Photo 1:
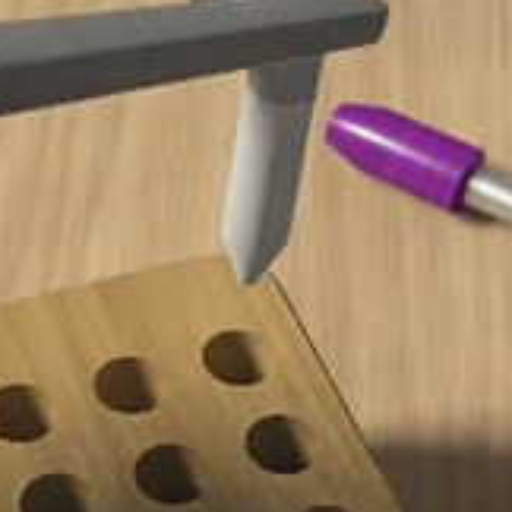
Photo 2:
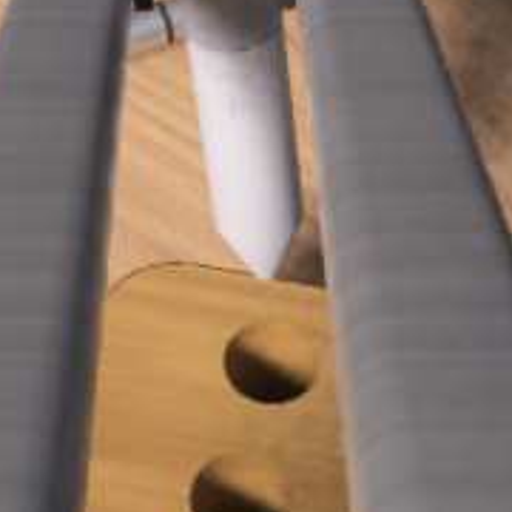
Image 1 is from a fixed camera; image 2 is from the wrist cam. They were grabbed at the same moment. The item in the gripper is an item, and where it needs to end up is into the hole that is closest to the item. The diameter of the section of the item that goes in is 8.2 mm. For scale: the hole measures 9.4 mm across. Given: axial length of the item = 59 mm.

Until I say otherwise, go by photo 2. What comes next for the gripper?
Tilt the item's rear end 6 deg to the right and 7 deg toward the viewer, pivoting on its tip. Move the item 0.0007 m to the right. Then guide it straight in.
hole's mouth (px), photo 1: (238, 357)
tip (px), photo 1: (246, 281)
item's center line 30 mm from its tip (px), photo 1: (282, 77)
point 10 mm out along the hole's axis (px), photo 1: (245, 305)
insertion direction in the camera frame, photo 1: [-0.04, 0.66, 0.75]
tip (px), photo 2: (266, 272)
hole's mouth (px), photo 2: (271, 361)
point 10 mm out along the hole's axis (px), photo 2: (273, 299)
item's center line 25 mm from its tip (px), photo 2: (238, 60)
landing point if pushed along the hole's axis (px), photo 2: (264, 358)
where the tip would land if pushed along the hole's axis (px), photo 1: (237, 353)
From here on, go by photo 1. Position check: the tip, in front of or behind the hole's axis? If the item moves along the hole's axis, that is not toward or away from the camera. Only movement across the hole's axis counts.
behind
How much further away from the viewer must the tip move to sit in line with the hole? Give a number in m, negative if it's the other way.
-0.0007
